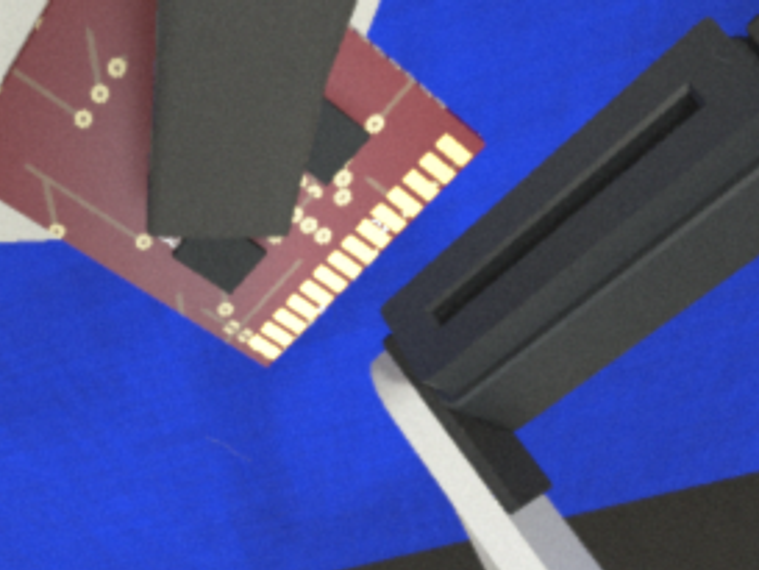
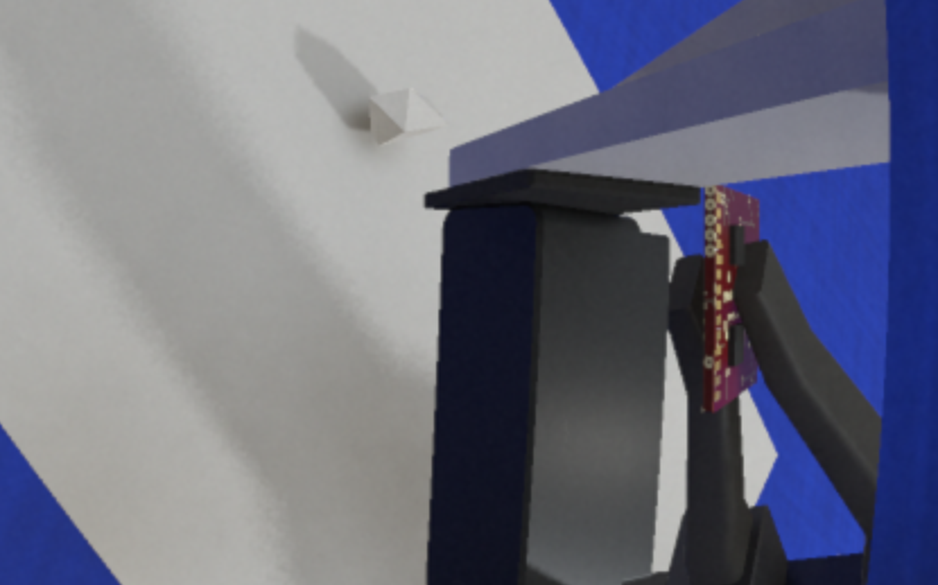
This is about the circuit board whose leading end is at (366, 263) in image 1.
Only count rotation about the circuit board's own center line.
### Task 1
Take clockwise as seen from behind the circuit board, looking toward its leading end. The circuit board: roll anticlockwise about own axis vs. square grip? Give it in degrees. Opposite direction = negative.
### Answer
11
